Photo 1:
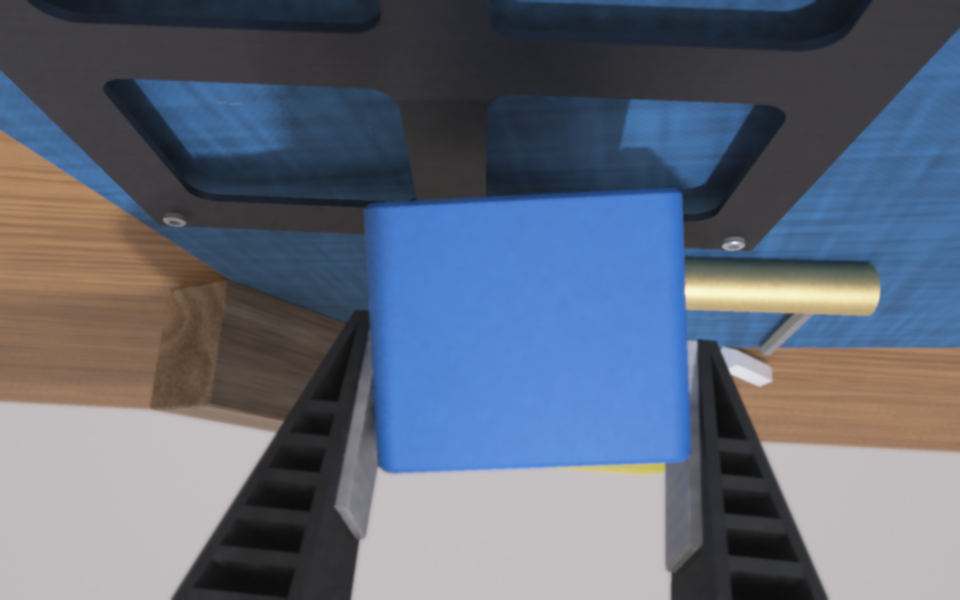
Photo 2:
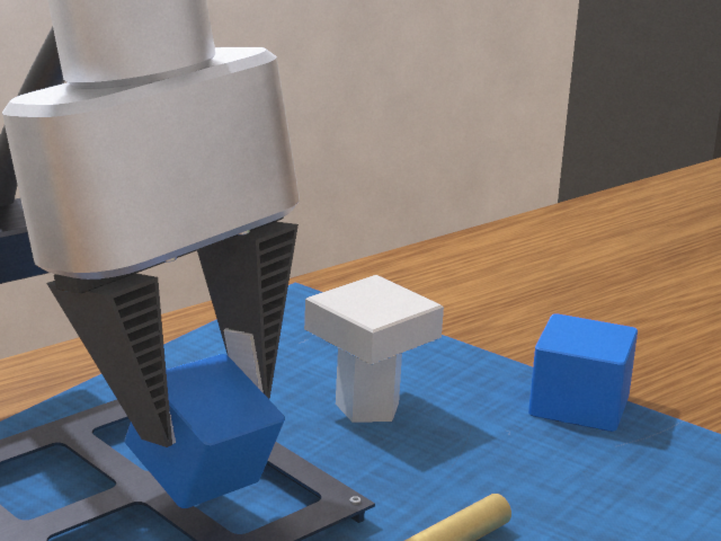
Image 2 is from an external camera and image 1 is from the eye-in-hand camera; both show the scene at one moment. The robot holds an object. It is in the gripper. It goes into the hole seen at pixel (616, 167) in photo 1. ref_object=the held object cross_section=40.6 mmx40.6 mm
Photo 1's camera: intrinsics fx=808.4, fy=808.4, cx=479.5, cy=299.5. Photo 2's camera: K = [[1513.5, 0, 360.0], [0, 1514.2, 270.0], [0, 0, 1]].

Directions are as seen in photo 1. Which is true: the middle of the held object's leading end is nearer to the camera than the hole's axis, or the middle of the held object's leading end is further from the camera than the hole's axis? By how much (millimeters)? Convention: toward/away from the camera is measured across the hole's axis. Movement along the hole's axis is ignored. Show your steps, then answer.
Photo 1: leading end at (519, 205), hole at (616, 167)
Photo 2: leading end at (191, 461), hole at (247, 492)
Let g be the gap along the axis, d the offset away from photo 1's camera, and s the offset to the right in photo 1
s ≈ -15.3 mm
In photo 1 it looks 5.2 mm out along the axis: 0.9 g + 0.44 d + 0.03 s = 5.2
In photo 2 it looks 11.9 mm out along the axis: 0.85 g - 0.37 d + 0.37 s = 11.9
Solving: g = 13.9 mm, d = -15.6 mm
Answer: 15.6 mm nearer
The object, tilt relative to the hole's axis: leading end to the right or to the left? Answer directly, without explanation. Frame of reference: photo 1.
left
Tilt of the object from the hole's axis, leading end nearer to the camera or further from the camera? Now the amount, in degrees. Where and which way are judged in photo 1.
20 degrees nearer
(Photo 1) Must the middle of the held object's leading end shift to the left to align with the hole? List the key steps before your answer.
Leading end at (519, 205), hole at (616, 167)
Gap along the axis ≈ 13.8 mm
Pushed straight in, it lands at (522, 122)
Its miss has a component of 94.6 px to the left
Scale that way ≈ 6.2 px/mm
Offset = 94.6 / 6.2 = 15.3 mm
Answer: no
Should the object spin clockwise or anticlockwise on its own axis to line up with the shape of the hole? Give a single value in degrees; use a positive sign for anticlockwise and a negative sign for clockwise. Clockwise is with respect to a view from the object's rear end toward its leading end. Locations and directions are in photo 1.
-2
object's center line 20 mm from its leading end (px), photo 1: (525, 339)
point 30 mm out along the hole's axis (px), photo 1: (616, 338)
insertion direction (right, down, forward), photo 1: [0.05, -0.96, 0.28]
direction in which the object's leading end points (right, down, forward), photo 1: [-0.05, -1.00, -0.05]
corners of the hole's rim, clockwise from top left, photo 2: (168, 487), (255, 452), (326, 497), (237, 537)
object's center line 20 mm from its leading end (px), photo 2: (206, 424)
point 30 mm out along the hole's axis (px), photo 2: (248, 426)
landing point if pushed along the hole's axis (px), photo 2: (191, 491)
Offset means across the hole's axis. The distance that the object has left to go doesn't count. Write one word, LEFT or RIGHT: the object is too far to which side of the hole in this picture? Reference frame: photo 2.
LEFT
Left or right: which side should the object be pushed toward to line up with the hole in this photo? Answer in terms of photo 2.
right
